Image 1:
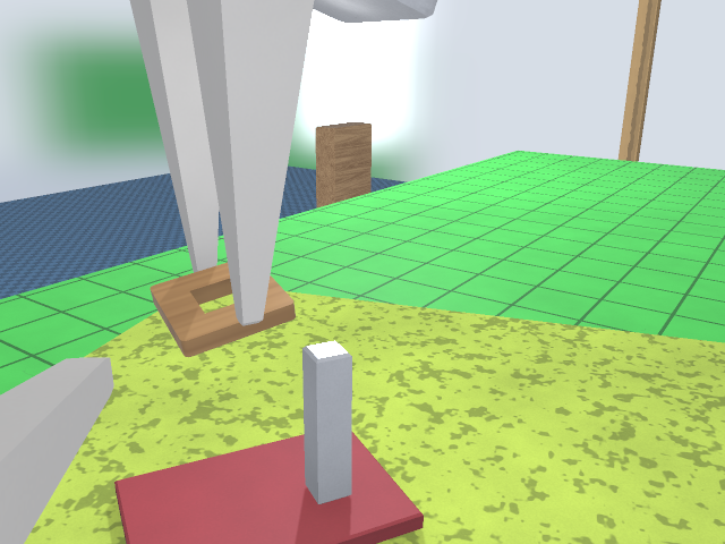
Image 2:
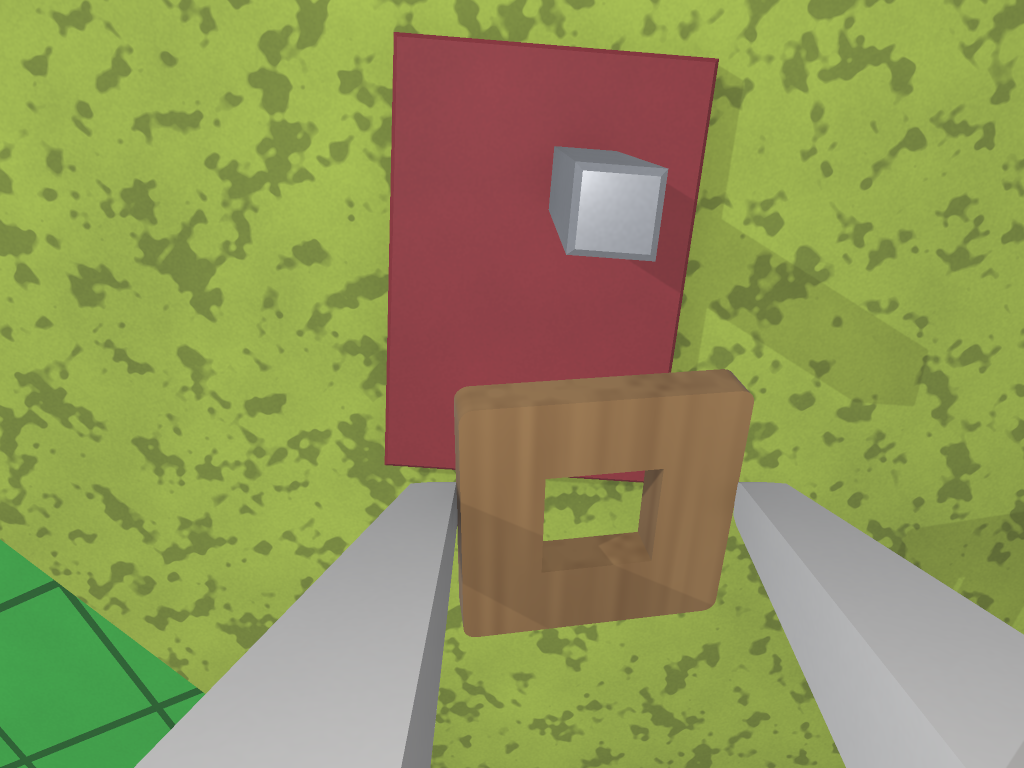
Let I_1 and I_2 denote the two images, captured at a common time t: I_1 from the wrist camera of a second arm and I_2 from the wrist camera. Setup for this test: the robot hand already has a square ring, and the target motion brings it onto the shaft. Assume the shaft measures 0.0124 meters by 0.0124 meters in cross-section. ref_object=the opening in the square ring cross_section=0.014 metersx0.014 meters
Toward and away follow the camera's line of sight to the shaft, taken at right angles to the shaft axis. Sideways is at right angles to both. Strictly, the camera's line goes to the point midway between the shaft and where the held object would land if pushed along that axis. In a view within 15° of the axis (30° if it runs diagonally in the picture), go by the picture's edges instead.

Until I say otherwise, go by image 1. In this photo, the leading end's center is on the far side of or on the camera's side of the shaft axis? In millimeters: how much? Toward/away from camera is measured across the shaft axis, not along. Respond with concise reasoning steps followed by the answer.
Leading end at (223, 310), shaft at (326, 349)
Gap along the axis ≈ 18.3 mm
Pushed straight on, it lands at (226, 365)
Its miss has a component of 11.4 px towards the camera
Scale that way ≈ 1.39 px/mm
Offset = 11.4 / 1.39 = 8.2 mm
Final answer: Camera's side, 8.2 mm
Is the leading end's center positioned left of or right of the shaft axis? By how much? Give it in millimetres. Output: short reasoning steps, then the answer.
Leading end at (223, 310), shaft at (326, 349)
Gap along the axis ≈ 18.3 mm
Pushed straight on, it lands at (226, 365)
Its miss has a component of 100.8 px left
Scale that way ≈ 3.2 px/mm
Offset = 100.8 / 3.2 = 31.5 mm
Final answer: Left, 31.5 mm
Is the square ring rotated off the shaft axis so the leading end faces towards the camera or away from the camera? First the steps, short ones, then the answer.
Leading end at (223, 310)
10 mm back along its center line: (217, 281)
If it were straight, that would be at (221, 278)
The difference has a component of 2.4 px towards the camera
At about 1.15 px/mm, that's 2.4 / 1.15 = 2.1 mm
Its back end leans asin(2.1 / 10) = 12° that way, so its leading end points away from the camera
Final answer: Away
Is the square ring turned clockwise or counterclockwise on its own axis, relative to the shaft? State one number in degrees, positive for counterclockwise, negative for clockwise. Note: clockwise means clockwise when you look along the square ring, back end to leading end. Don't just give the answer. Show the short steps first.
Across its leading end, its midline runs from (168, 328) to (274, 292)
Matched to the shaft, that would run from (167, 326) to (275, 294)
So it's rolled about 4° counterclockwise
Final answer: 4
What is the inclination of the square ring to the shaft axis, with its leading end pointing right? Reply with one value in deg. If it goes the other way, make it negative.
5
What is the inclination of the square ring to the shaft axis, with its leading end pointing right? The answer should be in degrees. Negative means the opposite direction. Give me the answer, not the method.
5
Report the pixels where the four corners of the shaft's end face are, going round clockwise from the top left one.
(306, 346), (335, 340), (348, 352), (318, 358)
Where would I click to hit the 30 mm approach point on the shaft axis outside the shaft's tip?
(326, 261)
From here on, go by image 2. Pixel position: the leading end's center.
(589, 493)
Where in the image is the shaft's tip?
(617, 213)
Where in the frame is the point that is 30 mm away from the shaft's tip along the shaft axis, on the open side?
(657, 251)
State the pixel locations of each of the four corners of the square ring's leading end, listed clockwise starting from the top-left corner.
(453, 386), (735, 367), (698, 579), (459, 606)
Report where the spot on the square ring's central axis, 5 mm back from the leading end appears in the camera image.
(599, 518)
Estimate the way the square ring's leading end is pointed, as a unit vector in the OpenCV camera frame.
[-0.16, -0.48, 0.86]
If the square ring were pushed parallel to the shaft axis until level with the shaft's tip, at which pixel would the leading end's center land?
(577, 435)
